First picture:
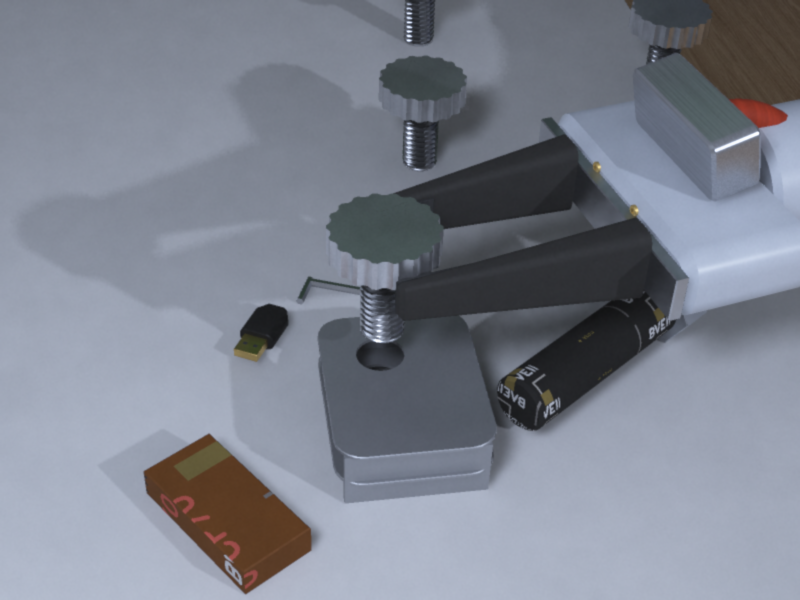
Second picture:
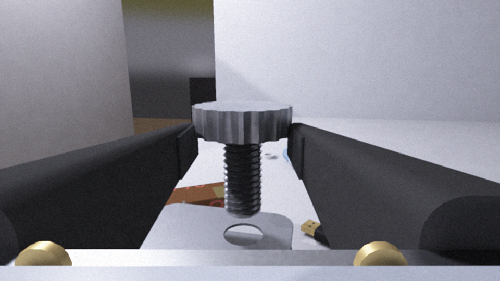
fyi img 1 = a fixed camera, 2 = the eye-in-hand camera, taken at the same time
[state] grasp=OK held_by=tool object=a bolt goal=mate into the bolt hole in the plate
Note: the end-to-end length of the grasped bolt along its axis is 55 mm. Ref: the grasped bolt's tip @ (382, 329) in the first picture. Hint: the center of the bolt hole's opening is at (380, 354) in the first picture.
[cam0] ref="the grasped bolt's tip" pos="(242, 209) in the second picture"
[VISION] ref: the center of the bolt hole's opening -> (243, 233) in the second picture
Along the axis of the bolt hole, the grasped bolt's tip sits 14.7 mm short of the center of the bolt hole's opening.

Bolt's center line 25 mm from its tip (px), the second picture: (242, 164)
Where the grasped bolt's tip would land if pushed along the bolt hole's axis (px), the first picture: (381, 353)
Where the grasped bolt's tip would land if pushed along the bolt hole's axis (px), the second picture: (243, 234)
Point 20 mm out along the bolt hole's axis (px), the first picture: (381, 320)
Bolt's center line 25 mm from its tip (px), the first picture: (383, 284)
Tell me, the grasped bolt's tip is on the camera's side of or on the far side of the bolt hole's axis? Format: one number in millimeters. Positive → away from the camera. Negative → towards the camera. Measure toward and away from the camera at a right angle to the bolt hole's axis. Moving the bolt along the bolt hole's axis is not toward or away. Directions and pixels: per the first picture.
0
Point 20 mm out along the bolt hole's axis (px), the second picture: (242, 199)
